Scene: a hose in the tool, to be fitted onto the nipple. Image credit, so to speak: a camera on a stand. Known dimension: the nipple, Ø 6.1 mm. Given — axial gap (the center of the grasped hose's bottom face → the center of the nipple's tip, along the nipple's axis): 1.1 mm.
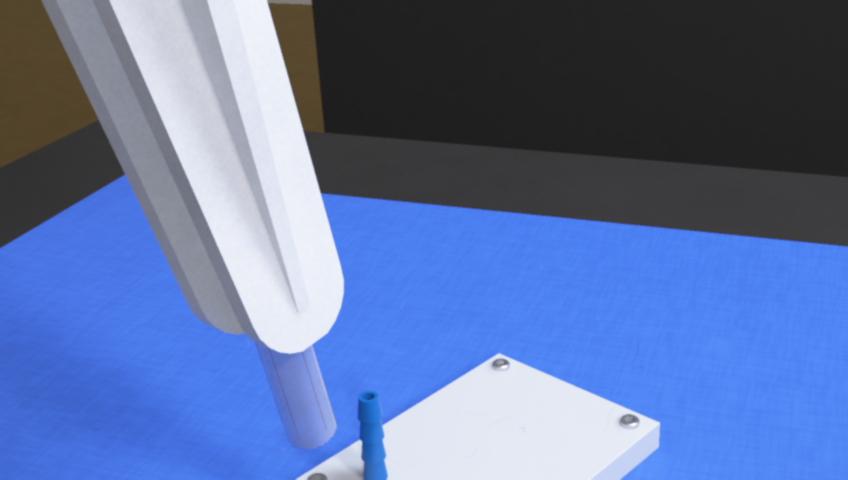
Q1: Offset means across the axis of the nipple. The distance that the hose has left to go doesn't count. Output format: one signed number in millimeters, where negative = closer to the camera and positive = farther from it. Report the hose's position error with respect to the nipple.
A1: -13.2
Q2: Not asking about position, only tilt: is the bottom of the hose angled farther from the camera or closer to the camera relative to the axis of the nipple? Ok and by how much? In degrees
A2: 6° farther
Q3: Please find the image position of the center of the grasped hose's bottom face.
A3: (312, 432)
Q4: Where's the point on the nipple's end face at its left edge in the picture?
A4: (358, 397)
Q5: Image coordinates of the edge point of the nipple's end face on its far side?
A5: (367, 390)
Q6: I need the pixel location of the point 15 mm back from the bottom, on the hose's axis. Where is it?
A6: (295, 380)
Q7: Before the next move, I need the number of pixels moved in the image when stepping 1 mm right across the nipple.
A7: 4.3
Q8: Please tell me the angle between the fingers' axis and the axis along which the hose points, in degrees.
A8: 7
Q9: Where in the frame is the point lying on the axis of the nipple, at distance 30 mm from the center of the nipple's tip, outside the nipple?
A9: (358, 281)
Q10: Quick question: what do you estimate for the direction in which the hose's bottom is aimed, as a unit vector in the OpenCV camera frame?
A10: [0.18, 0.84, 0.52]
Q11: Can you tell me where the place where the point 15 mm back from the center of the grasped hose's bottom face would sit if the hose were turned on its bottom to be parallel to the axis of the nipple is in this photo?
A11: (305, 373)
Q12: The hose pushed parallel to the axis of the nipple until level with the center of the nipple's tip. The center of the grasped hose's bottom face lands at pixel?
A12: (312, 436)
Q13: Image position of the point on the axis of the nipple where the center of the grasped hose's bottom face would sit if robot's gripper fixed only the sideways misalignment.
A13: (368, 392)
